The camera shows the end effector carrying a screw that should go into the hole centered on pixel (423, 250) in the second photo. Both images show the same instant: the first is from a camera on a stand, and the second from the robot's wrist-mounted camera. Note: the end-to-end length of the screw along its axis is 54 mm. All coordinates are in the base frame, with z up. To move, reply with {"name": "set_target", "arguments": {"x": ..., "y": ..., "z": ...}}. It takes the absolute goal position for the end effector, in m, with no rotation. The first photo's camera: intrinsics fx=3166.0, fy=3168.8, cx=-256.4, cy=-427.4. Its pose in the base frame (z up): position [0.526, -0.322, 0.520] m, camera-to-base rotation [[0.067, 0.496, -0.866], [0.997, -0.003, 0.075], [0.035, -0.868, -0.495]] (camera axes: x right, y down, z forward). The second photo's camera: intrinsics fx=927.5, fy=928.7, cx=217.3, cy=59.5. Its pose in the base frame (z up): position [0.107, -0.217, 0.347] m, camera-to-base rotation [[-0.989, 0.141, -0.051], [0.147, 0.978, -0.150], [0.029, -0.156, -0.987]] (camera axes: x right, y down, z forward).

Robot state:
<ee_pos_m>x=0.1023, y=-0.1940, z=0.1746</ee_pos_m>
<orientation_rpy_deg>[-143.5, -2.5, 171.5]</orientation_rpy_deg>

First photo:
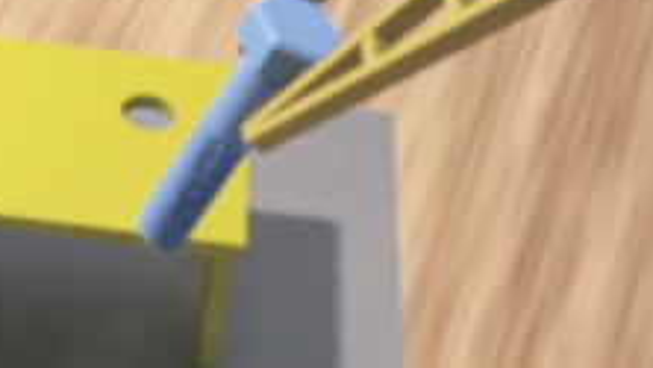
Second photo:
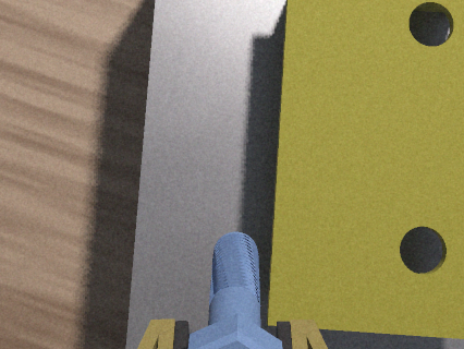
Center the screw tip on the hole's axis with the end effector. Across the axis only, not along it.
{"name": "set_target", "arguments": {"x": 0.0593, "y": -0.1875, "z": 0.1746}}
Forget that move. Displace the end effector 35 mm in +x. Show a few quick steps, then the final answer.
Now at x=0.1023, y=-0.1940, z=0.1746
Move by x=0.0350, y=0.0000, z=0.0000
x: 0.1023 + 0.0350 = 0.1373
y: -0.1940 + 0.0000 = -0.1940
z: 0.1746 + 0.0000 = 0.1746
=> {"name": "set_target", "arguments": {"x": 0.1373, "y": -0.1940, "z": 0.1746}}
